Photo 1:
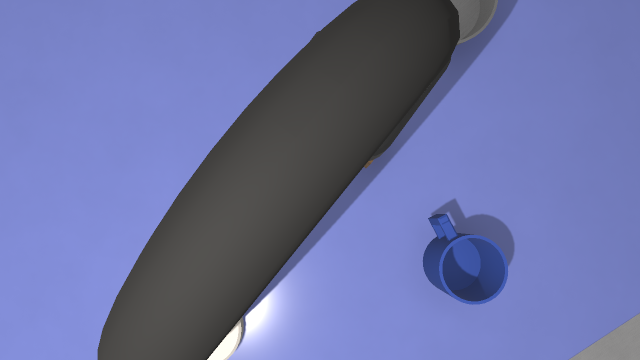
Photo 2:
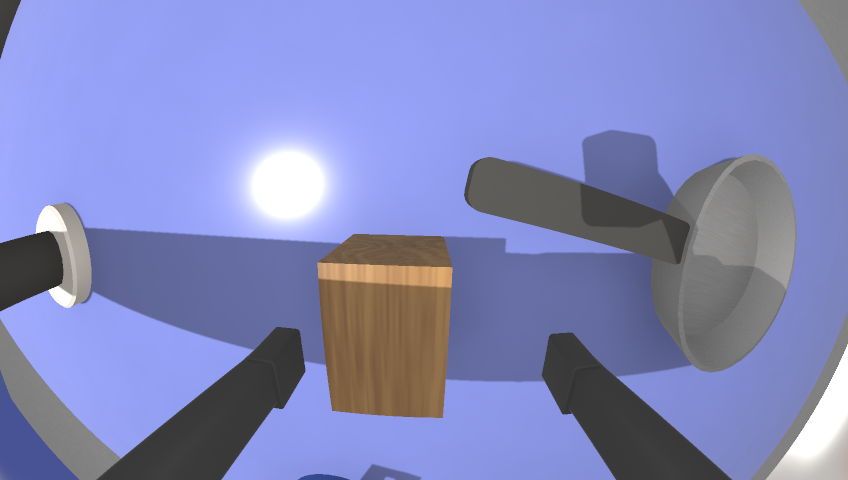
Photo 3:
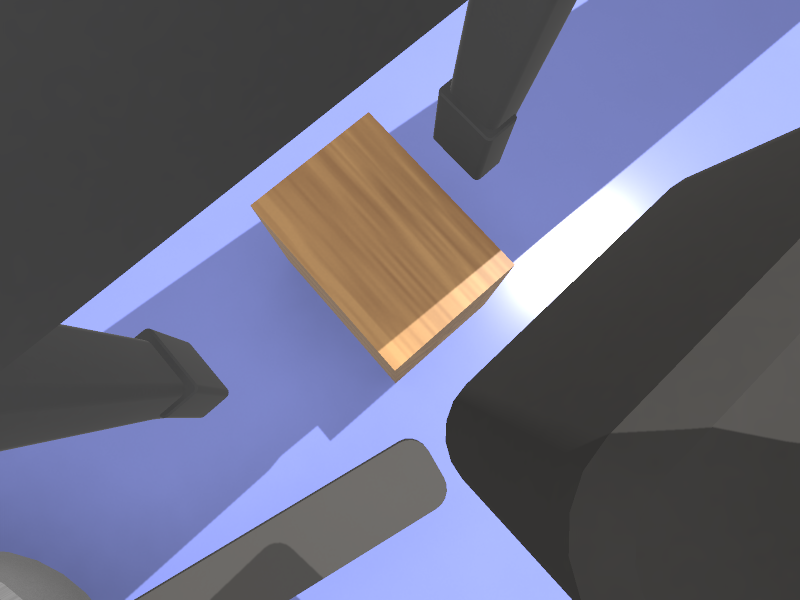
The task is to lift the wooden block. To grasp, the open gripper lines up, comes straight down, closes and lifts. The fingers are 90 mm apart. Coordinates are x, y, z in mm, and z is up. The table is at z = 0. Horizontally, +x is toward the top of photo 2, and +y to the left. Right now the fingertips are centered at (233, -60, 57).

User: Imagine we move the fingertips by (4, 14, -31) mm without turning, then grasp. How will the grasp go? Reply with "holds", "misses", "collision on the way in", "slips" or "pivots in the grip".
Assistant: holds

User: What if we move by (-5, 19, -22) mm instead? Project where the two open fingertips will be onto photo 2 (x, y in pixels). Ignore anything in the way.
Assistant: (281, 333) and (484, 342)

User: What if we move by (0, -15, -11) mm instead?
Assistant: (348, 340) and (570, 340)

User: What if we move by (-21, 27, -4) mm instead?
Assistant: (257, 382) and (469, 398)

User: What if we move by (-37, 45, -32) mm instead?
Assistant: (256, 372) and (424, 388)

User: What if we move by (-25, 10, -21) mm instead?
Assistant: (306, 373) and (500, 380)

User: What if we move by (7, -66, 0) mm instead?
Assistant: (484, 338) and (679, 322)

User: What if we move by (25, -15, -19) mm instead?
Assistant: (348, 274) and (570, 277)
